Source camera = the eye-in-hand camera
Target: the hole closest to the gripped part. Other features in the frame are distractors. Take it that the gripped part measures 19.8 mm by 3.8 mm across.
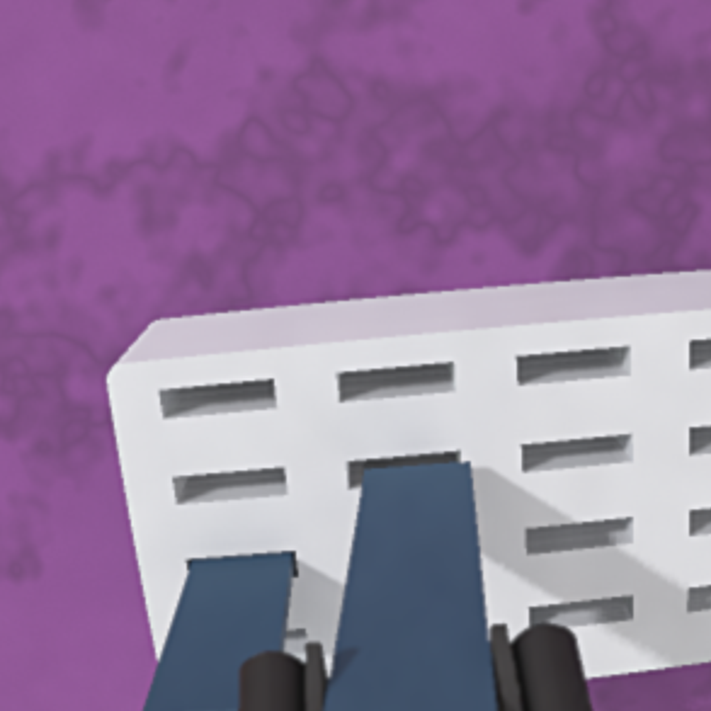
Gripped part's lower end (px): [418, 474]
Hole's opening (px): [404, 470]
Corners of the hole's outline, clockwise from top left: [345, 461], [460, 450], [462, 478], [348, 489]
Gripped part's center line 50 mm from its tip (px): [414, 595]
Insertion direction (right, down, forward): [-0.02, -0.28, 0.96]
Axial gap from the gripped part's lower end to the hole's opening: 2.1 mm
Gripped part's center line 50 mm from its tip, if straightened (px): [438, 593]
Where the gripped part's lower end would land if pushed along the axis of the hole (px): [417, 470]
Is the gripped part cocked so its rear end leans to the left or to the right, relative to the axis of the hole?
Left
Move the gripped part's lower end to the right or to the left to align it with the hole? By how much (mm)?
Left, 2.5 mm
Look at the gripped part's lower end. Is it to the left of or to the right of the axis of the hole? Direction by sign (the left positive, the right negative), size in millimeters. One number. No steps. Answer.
-2.5
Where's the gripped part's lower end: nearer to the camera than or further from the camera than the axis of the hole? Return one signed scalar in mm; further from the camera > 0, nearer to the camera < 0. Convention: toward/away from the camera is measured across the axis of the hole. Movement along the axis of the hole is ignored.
0.5
